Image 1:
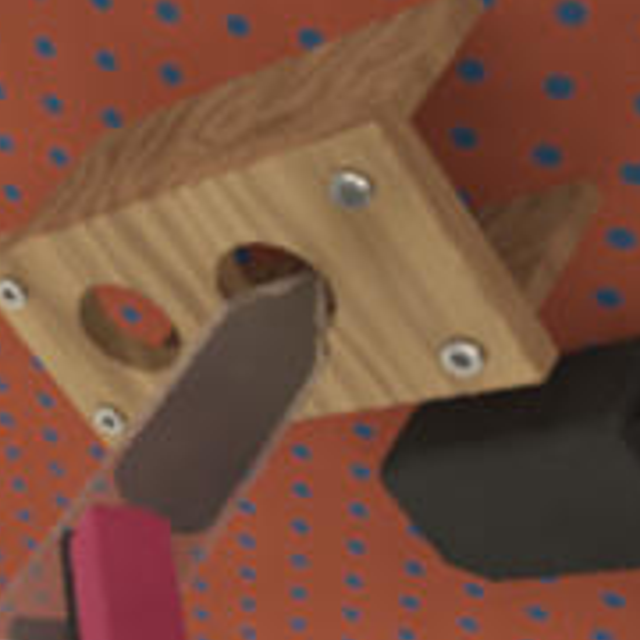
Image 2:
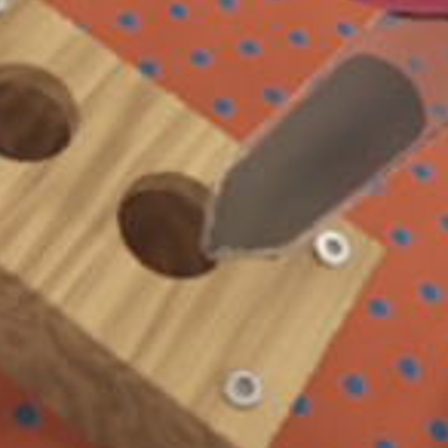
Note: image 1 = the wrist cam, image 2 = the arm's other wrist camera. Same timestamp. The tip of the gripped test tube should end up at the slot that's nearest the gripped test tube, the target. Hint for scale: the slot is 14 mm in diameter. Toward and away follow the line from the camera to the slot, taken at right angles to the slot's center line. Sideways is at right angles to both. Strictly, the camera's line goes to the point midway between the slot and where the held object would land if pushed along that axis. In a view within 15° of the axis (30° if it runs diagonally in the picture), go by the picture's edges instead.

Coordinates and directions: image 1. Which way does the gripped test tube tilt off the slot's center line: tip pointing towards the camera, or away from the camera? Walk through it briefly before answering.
Tip at (309, 284)
50 mm back along its center line: (94, 592)
If it were straight, that would be at (68, 636)
The difference has a component of 43.9 px towards the camera
At about 5.13 px/mm, that's 43.9 / 5.13 = 8.6 mm
Its back end leans asin(8.6 / 50) = 10° that way, so its tip points away from the camera
=> away
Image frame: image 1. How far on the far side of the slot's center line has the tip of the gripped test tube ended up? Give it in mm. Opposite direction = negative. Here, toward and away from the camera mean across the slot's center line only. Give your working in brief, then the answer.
Image 1: tip at (309, 284), slot at (274, 293)
Image 2: tip at (212, 247), slot at (174, 224)
Let g be the gap along the axis, d the offset away from image 1's camera, and s the offset to the right in image 1
s ≈ 2.5 mm
In image 1 it looks -2.6 mm out along the axis: 0.76 g + 0.65 d - 0.01 s = -2.6
In image 2 it looks 5.1 mm across the axis (right is positive): -0.88 d + 0.47 s = 5.1
Solving: g = 0.4 mm, d = -4.5 mm
=> -4.5
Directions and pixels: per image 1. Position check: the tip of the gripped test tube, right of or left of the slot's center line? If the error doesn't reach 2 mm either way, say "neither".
right
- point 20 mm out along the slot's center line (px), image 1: (186, 419)
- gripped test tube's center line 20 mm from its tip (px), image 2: (299, 170)
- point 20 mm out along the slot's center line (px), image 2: (227, 140)
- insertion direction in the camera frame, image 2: [-0.23, 0.59, 0.77]
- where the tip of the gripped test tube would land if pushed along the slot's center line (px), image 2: (211, 248)
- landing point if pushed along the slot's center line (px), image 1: (311, 282)
